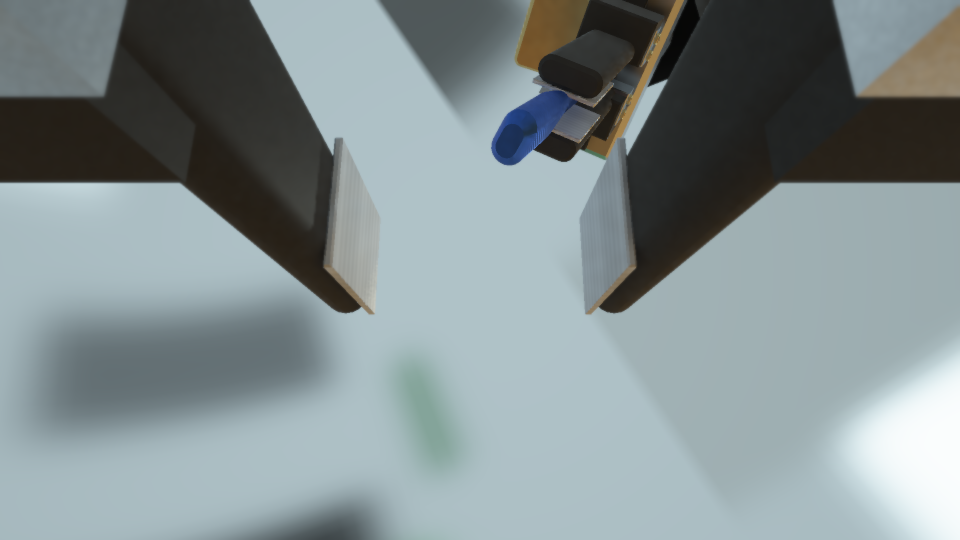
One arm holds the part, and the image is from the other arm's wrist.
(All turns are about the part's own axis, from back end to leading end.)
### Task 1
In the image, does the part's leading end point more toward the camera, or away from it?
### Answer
toward
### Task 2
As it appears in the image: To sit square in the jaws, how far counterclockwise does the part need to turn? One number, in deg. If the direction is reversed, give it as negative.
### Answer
10
